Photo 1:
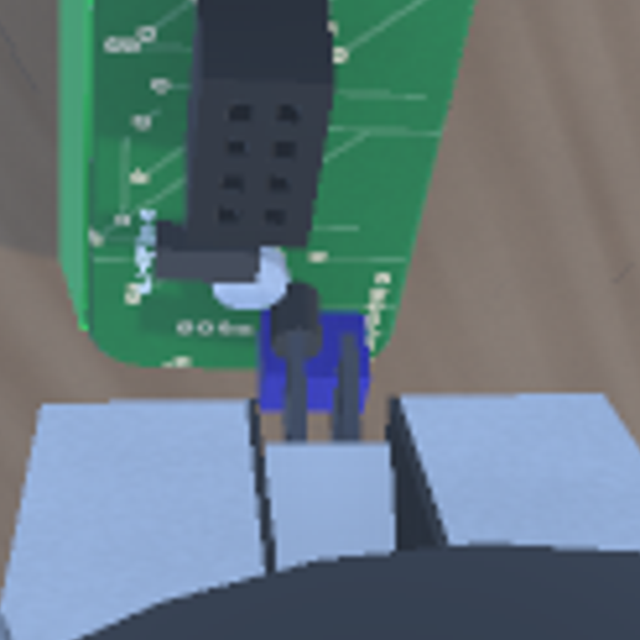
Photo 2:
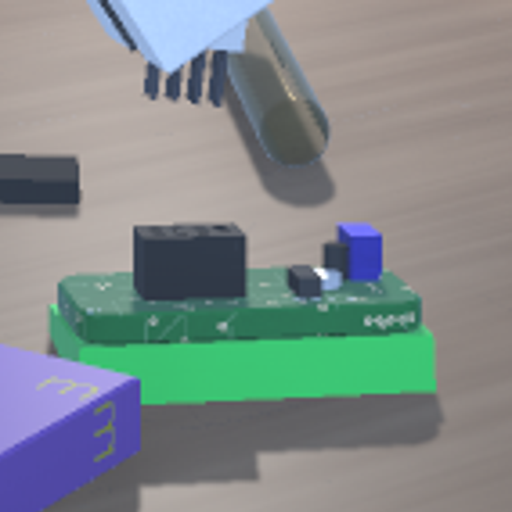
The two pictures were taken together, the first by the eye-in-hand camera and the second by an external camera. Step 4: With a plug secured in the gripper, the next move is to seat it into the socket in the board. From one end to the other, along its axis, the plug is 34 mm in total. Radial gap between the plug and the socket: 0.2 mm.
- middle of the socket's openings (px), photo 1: (257, 168)
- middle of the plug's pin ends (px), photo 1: (317, 377)
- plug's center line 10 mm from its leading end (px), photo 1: (321, 507)
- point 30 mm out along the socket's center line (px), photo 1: (273, 498)
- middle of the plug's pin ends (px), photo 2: (182, 100)
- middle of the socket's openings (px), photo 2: (189, 230)
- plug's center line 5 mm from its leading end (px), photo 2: (186, 69)
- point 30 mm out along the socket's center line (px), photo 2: (188, 40)
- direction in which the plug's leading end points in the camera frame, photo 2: [-0.17, 0.92, 0.36]
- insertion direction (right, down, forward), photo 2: [-0.03, 0.92, 0.39]
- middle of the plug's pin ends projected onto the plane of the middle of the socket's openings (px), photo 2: (183, 226)
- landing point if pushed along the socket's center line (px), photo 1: (303, 166)
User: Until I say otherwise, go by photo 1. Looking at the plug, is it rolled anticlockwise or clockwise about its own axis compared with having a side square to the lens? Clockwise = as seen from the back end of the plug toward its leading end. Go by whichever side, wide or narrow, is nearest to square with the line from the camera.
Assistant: clockwise
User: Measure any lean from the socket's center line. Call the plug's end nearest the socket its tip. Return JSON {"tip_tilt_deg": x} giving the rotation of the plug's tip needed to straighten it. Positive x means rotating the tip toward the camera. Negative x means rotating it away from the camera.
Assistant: {"tip_tilt_deg": -8}
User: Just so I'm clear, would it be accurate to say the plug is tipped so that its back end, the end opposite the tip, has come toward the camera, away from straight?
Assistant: No
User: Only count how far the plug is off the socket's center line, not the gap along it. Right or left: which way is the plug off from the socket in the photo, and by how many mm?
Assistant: Right, 3.5 mm
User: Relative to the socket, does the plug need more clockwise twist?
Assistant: Yes.
